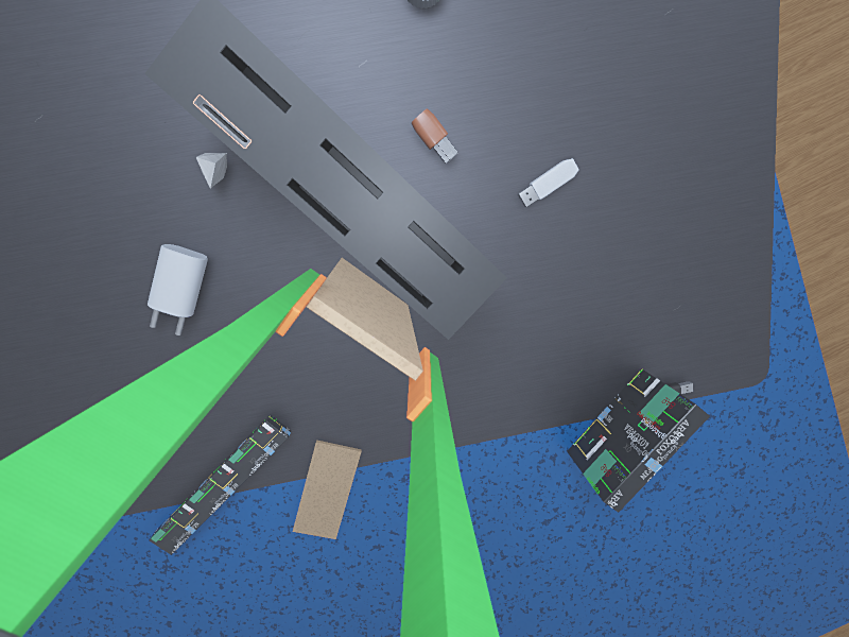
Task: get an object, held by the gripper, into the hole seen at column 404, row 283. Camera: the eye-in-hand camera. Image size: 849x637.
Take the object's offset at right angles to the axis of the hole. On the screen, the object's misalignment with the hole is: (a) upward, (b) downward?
(a) upward
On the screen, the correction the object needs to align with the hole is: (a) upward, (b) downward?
(b) downward
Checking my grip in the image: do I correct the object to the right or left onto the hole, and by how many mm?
Right, 17.4 mm
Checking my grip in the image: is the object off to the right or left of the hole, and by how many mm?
Left, 17.4 mm
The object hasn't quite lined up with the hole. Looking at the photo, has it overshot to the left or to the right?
It has overshot to the left.
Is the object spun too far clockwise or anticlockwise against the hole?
anticlockwise
